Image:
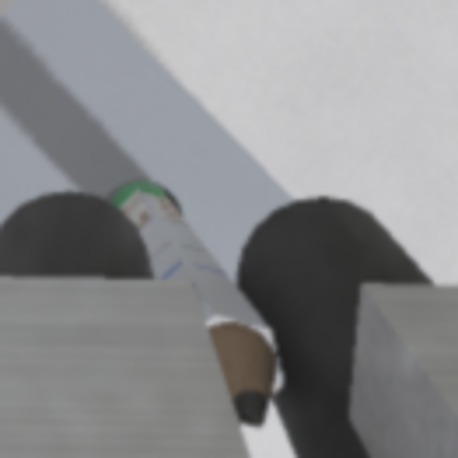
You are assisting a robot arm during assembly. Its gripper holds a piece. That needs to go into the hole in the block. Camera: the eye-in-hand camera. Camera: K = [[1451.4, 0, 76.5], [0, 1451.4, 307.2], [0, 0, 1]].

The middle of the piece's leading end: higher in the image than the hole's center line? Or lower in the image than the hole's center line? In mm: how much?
higher, 1.5 mm
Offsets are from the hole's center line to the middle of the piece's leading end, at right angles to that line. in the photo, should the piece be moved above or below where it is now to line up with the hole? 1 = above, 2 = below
2
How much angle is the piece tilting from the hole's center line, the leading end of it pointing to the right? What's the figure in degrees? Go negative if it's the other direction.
0
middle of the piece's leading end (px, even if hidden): (139, 211)
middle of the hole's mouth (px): (140, 223)
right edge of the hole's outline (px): (183, 223)
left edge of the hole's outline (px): (97, 223)
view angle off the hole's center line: 8°
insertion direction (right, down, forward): [-0.02, -0.19, 0.98]
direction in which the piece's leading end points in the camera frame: [-0.03, -0.19, 0.98]
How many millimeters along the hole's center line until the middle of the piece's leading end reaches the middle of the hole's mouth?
Hard to tell when looking along the axis: roughly 0 to 13 mm. A look from the side would help.
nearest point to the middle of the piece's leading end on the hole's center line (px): (140, 223)
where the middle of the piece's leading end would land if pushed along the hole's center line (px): (139, 210)
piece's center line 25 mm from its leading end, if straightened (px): (155, 239)
